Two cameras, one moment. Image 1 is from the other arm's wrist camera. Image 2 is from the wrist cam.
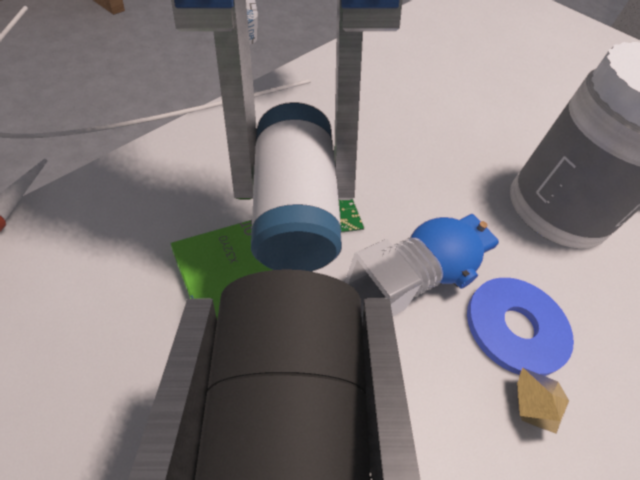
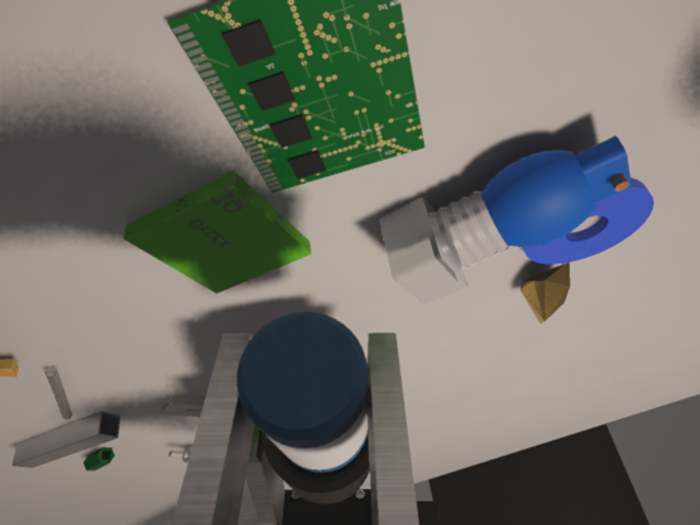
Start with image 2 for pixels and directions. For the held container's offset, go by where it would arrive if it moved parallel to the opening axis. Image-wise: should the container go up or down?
Up
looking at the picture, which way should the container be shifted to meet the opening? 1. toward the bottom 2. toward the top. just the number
2
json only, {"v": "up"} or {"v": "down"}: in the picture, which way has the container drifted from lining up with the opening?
{"v": "down"}
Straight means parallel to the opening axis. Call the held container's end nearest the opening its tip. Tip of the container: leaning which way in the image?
Right
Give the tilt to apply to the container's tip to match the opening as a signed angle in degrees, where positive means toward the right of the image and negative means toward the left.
-3°
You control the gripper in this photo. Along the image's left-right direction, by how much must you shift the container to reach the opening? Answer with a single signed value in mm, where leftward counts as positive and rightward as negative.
+1.5 mm
